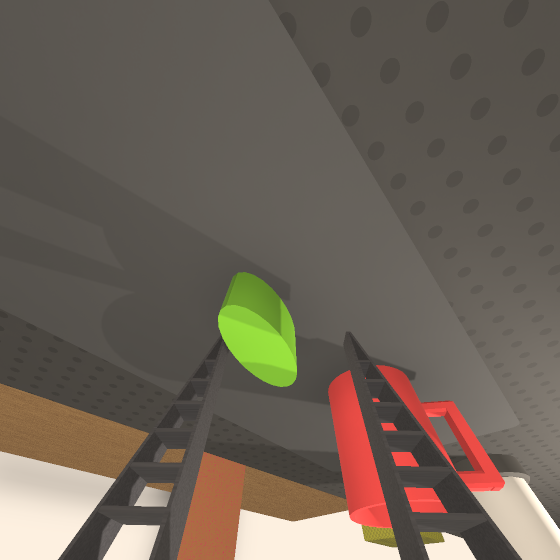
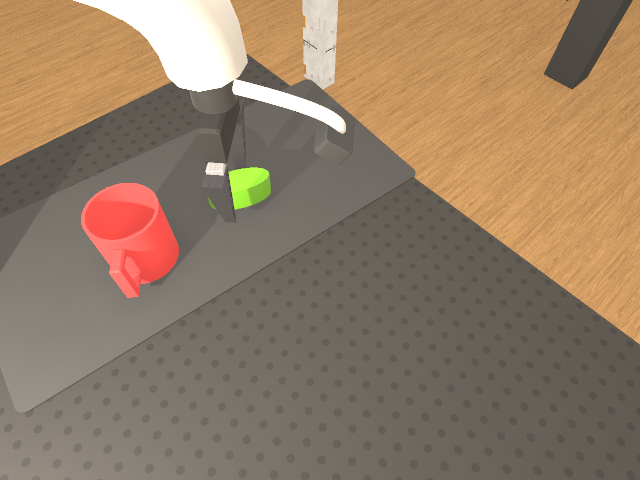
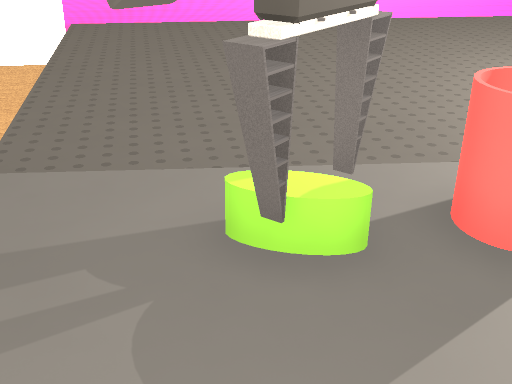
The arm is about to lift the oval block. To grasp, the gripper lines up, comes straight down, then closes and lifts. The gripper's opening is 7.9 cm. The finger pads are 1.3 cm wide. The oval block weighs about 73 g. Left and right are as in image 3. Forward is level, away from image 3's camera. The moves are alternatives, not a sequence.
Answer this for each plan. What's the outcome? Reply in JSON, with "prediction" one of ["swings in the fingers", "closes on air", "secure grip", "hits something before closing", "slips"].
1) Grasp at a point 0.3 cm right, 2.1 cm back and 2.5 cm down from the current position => {"prediction": "hits something before closing"}
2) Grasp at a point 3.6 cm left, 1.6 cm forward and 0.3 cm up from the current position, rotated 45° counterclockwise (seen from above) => {"prediction": "hits something before closing"}
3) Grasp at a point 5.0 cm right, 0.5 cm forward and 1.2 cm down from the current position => {"prediction": "hits something before closing"}
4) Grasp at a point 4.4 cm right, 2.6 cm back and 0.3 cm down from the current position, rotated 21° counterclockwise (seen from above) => {"prediction": "closes on air"}
